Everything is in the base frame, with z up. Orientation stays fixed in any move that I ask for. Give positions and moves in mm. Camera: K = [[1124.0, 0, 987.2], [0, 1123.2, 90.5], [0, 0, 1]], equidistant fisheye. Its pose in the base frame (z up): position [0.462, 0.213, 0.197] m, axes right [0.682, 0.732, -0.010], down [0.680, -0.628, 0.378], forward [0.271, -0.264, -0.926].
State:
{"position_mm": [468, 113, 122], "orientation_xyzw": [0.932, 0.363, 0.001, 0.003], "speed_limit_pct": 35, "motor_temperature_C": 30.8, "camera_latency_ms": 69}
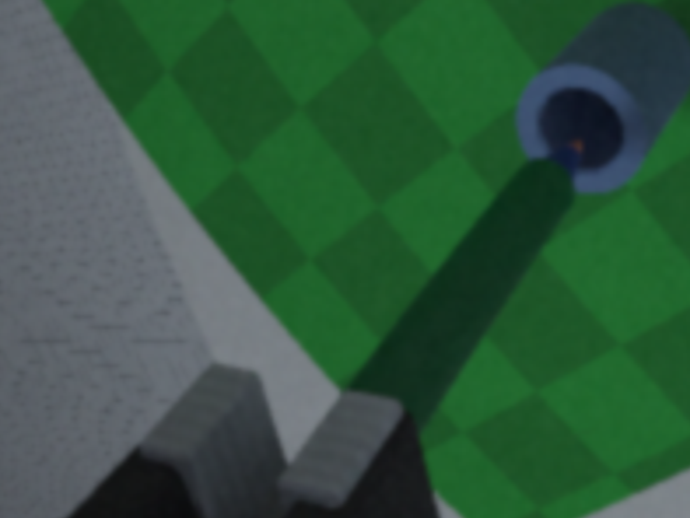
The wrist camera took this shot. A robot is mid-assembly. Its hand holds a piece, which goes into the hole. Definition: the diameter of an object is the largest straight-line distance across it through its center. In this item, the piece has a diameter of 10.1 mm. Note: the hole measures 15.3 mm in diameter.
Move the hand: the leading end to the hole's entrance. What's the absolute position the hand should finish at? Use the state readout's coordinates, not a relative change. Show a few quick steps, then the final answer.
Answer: Now at [468, 113, 122]
Move by [-1, 0, -3]
x: 468 - 1 = 467
y: 113 + 0 = 113
z: 122 - 3 = 119
Final answer: [467, 113, 119]
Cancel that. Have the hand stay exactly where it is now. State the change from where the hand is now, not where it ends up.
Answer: [0, 0, 0]
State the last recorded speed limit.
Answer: 35%
